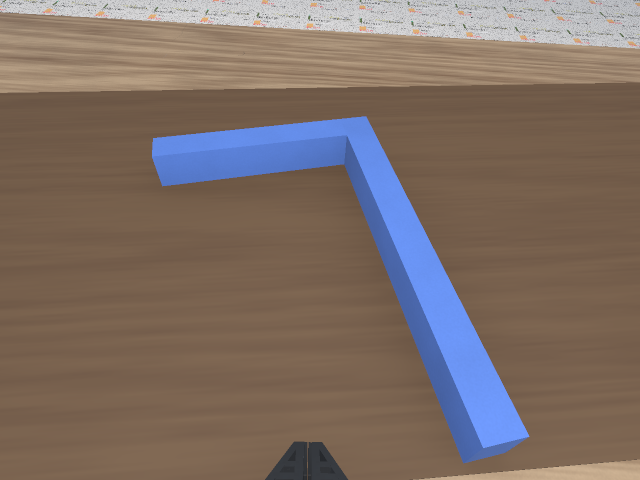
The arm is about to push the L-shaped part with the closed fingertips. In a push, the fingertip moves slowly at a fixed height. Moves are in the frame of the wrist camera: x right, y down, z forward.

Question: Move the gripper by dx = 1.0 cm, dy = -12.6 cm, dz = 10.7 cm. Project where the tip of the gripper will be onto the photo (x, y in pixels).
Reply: (330, 133)

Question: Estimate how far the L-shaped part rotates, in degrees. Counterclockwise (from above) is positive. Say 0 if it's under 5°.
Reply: 0
